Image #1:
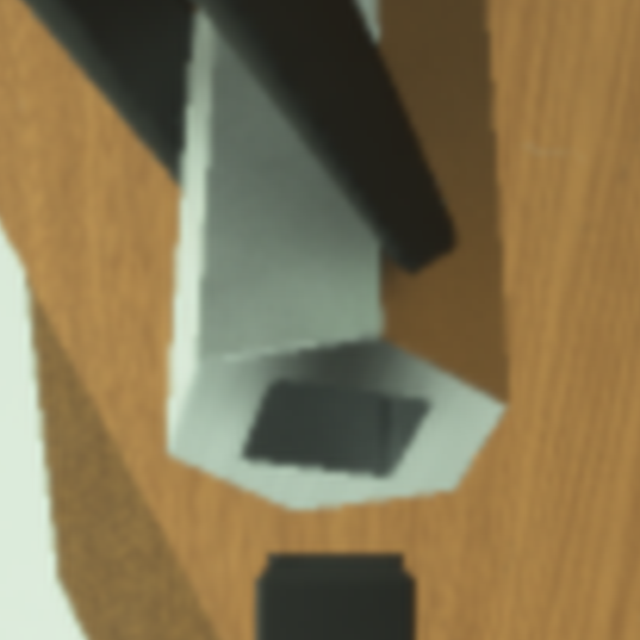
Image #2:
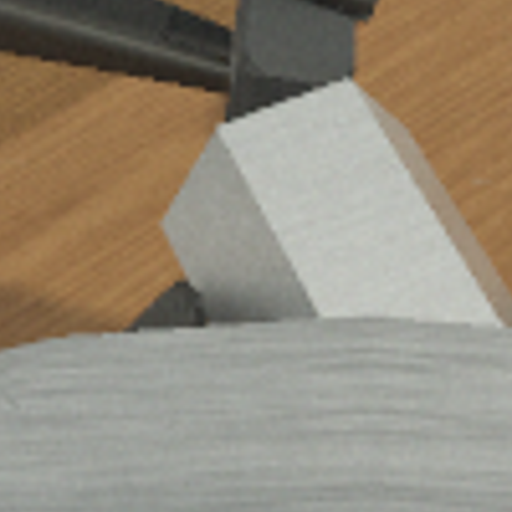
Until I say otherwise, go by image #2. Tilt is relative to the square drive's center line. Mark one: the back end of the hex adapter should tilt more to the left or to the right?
left
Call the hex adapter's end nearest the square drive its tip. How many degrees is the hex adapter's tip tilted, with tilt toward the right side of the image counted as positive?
-28°
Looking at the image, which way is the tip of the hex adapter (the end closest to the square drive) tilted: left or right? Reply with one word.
left
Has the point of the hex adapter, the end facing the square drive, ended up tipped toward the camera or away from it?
Toward the camera
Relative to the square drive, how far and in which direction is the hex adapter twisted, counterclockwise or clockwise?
It's twisted 14° counterclockwise.
